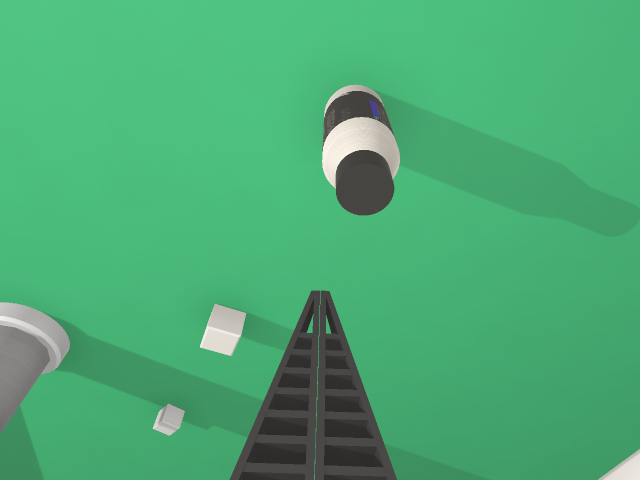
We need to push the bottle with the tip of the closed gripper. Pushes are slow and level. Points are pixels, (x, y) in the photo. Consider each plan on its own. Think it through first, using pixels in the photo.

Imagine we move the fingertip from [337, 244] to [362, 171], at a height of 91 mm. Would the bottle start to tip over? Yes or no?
Center of mass: [358, 142]
The push is 91 mm up, and the edge of the base is 21 mm past the center of mass.
Tipping takes table friction over about 0.2, and most tables have more.
Answer: Yes

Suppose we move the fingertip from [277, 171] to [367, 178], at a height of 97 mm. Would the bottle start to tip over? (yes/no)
Center of mass: [358, 142]
The push is 97 mm up, and the edge of the base is 21 mm past the center of mass.
Tipping takes table friction over about 0.2, and most tables have more.
Answer: yes
